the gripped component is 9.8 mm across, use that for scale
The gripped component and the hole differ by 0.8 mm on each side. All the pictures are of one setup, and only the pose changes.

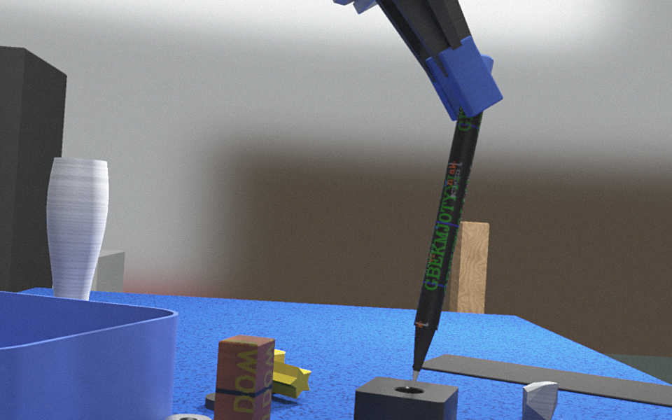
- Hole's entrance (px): (409, 390)
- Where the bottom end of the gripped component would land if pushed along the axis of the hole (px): (413, 388)
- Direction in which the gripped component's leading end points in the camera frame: [-0.22, 0.97, -0.07]

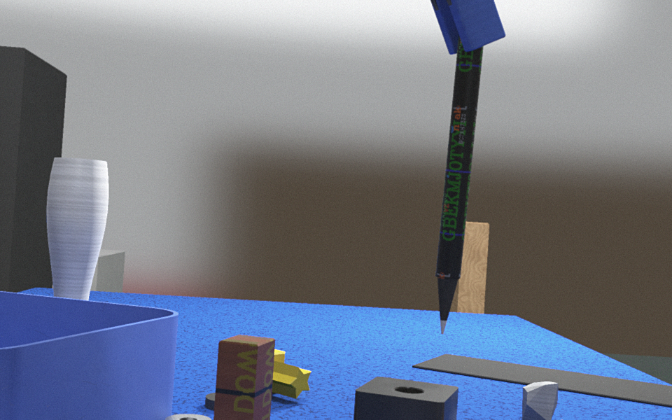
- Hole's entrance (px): (409, 390)
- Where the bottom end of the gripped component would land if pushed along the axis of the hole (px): (438, 389)
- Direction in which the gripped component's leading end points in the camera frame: [-0.08, 0.99, 0.11]

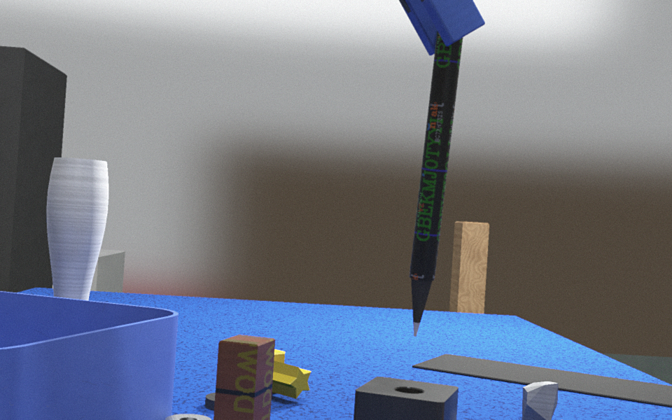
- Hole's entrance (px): (409, 390)
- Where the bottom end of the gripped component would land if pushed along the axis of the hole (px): (411, 391)
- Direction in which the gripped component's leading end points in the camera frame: [-0.10, 0.99, 0.12]

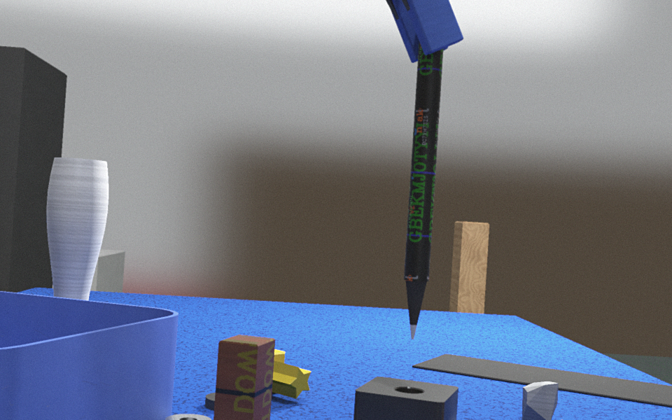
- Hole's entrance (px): (409, 390)
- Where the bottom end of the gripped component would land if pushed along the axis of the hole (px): (409, 390)
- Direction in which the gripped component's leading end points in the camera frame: [-0.06, 1.00, -0.01]

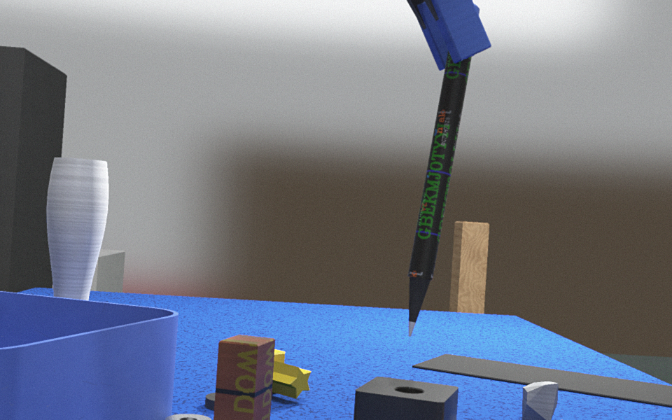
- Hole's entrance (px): (409, 390)
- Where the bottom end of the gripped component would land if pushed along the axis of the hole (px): (406, 390)
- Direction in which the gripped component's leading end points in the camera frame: [-0.19, 0.98, -0.10]

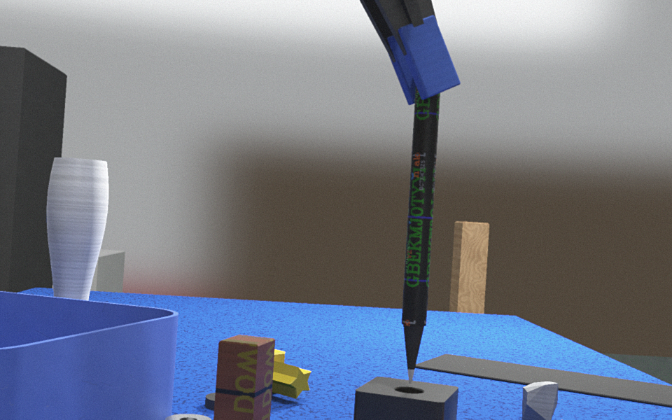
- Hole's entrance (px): (409, 390)
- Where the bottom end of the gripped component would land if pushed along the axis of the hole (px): (409, 390)
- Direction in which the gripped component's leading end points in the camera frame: [-0.06, 1.00, -0.01]

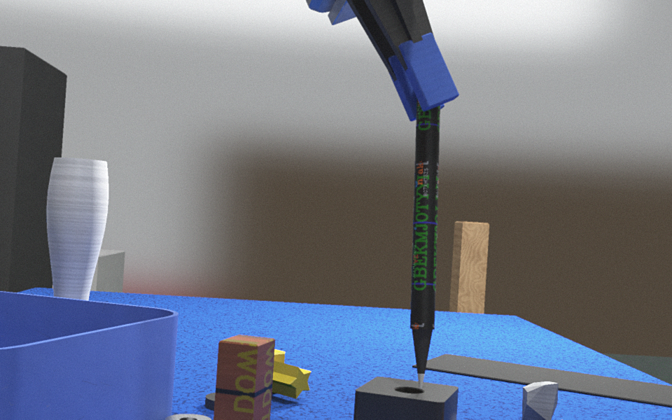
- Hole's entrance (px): (409, 390)
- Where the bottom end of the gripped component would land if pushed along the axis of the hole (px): (420, 390)
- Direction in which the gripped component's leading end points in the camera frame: [-0.04, 0.99, -0.15]

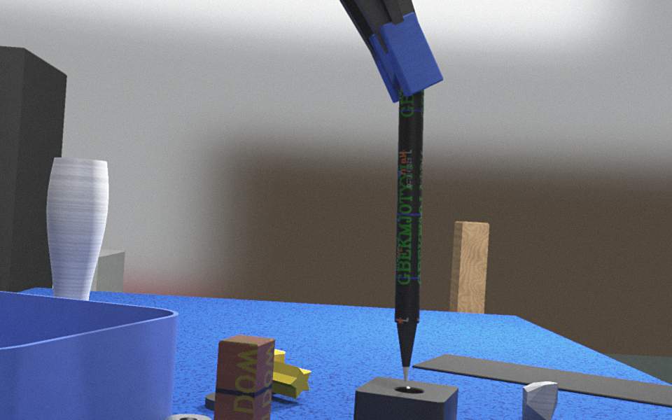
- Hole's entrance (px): (409, 390)
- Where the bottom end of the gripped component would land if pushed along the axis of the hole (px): (405, 390)
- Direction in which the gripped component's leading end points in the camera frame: [-0.02, 1.00, -0.01]
